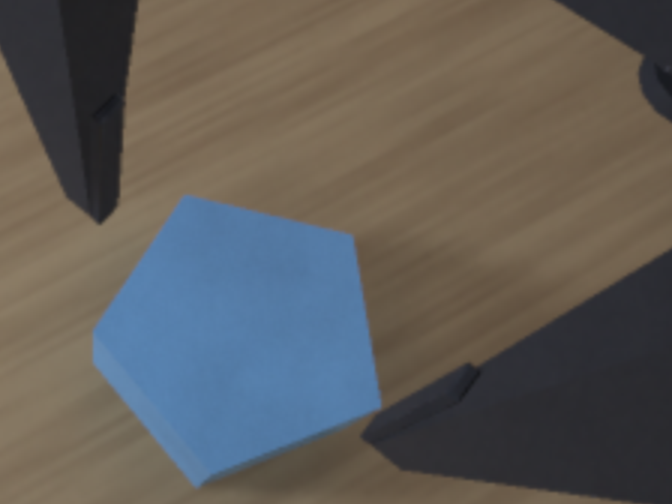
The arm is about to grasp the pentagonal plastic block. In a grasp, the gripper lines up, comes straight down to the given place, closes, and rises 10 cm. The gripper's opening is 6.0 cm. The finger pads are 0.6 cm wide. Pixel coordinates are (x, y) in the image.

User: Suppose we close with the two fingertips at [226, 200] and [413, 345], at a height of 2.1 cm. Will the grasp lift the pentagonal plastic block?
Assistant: No.
